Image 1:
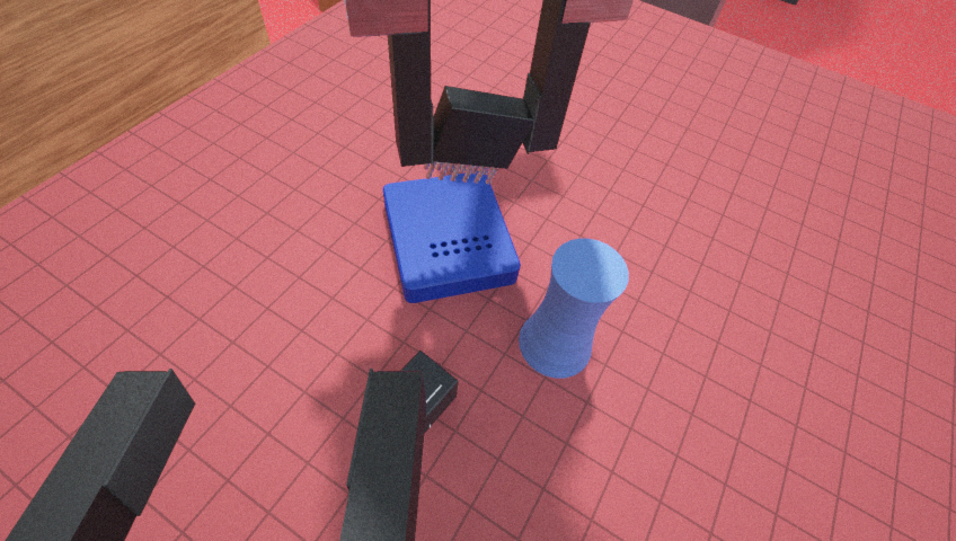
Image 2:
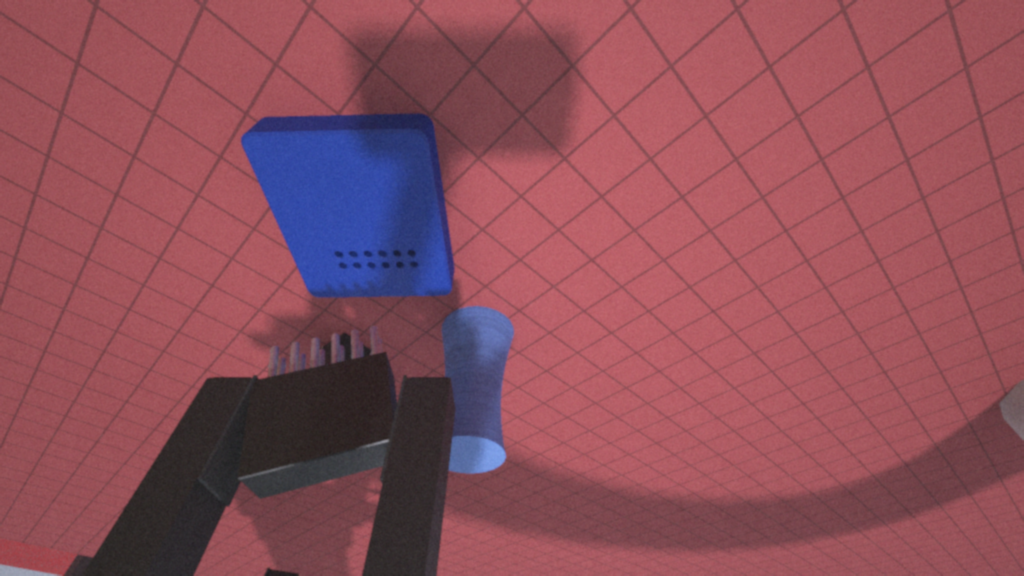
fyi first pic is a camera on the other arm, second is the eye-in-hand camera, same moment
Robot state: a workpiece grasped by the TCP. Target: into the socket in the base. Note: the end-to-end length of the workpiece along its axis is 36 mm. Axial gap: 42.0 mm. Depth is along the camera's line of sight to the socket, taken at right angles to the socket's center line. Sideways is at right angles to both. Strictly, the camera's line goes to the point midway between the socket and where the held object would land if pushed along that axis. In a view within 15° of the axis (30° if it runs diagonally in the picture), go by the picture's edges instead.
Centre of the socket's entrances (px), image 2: (376, 260)
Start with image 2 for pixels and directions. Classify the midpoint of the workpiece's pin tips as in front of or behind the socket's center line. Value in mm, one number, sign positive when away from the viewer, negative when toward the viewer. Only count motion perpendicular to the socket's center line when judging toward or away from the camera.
-2.2
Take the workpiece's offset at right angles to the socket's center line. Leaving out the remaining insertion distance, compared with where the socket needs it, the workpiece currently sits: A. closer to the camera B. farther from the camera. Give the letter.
A
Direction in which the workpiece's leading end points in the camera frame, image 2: [-0.28, -0.68, 0.68]
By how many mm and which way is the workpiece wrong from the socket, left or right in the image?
4.2 mm left
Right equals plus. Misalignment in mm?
-4.2 mm
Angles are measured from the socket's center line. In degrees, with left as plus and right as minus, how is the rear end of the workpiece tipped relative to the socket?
-15.6°
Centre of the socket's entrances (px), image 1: (461, 245)
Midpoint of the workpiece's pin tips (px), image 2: (328, 343)
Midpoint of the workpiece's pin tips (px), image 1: (457, 175)
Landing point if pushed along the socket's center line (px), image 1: (453, 239)
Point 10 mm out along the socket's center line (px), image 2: (369, 278)
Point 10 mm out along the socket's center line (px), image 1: (462, 232)
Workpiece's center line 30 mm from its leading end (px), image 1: (485, 116)
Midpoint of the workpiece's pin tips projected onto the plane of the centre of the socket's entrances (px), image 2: (366, 251)
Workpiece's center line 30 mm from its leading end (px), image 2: (326, 444)
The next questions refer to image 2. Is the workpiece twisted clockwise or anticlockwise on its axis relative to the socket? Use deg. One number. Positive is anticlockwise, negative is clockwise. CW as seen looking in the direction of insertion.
-1.3
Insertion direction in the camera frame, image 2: [0.00, -0.67, 0.74]
